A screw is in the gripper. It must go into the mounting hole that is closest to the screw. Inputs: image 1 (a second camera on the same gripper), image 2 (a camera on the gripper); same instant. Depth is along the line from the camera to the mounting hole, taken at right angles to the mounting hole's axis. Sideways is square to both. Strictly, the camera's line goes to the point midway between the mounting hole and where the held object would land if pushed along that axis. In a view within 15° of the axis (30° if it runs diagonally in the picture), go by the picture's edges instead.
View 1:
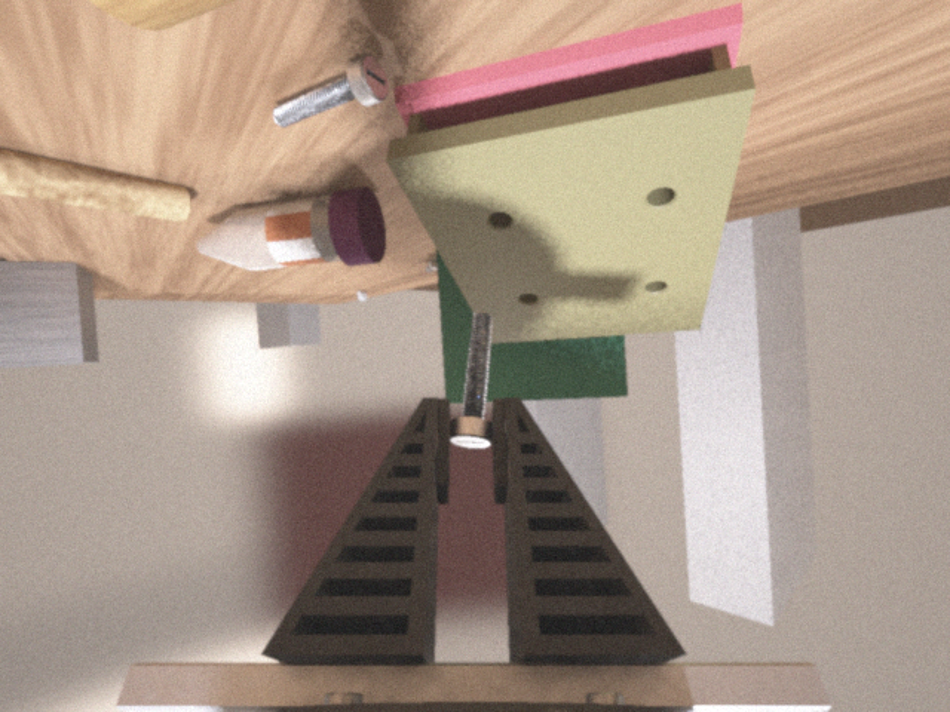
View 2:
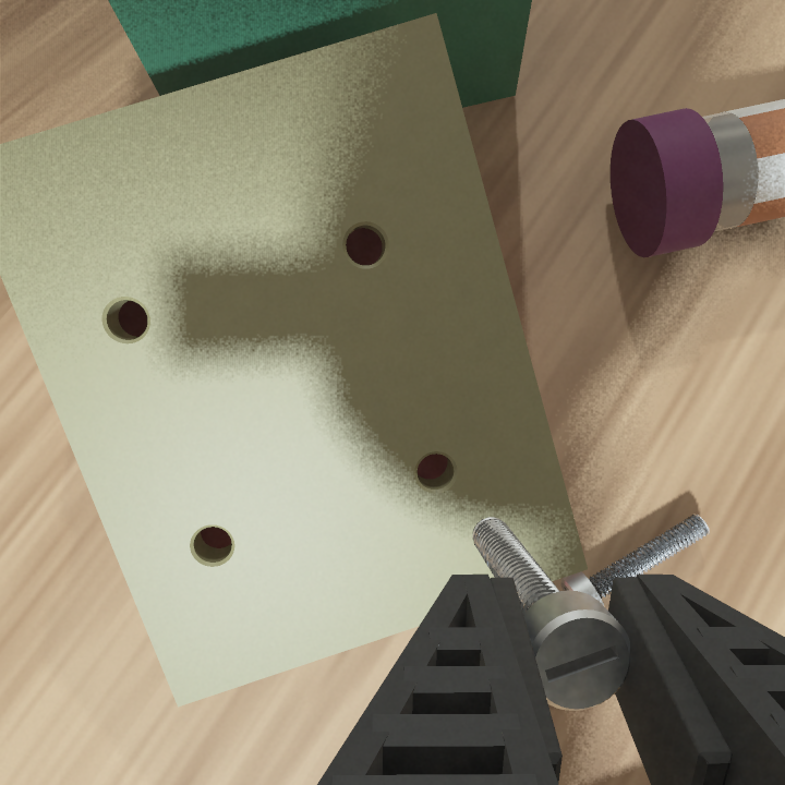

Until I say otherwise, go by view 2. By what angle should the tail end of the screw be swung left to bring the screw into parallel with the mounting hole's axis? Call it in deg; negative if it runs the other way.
1
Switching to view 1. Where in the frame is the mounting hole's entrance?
x=500, y=221
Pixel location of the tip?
x=483, y=316
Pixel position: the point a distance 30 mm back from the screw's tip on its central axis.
x=470, y=437
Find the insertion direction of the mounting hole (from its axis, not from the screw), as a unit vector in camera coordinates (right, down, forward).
[0.08, -0.91, 0.42]
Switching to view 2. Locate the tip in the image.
x=490, y=534
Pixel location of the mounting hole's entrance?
x=436, y=472
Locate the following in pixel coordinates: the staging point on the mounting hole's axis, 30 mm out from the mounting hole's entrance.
x=471, y=537
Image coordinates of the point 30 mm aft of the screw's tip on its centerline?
x=577, y=656
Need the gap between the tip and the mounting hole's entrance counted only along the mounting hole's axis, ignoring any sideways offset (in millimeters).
29.3 mm
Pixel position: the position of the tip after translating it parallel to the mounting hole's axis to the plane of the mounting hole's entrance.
x=450, y=472
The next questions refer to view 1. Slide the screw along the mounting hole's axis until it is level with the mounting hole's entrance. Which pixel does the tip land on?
x=490, y=220
